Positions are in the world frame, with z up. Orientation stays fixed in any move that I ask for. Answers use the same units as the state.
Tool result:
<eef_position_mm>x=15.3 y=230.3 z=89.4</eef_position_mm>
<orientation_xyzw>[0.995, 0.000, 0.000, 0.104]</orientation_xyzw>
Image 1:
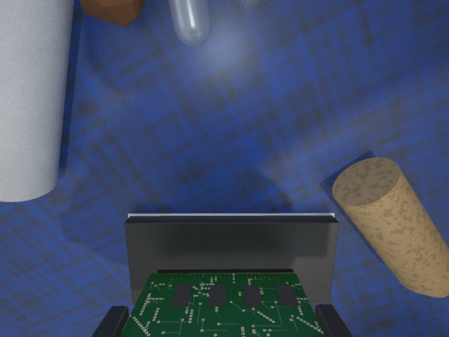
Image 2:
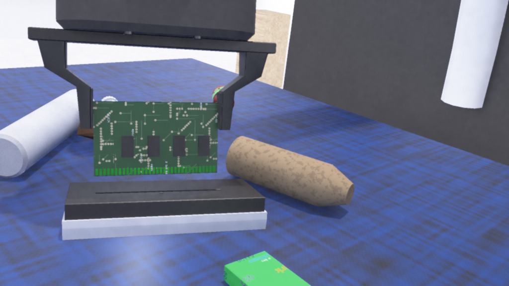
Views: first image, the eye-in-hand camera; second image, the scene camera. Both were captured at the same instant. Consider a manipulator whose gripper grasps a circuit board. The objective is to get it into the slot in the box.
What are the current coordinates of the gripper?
x=15.3 y=230.3 z=89.4
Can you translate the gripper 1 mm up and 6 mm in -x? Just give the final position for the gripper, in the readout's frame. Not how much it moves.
x=9.3 y=230.3 z=90.4
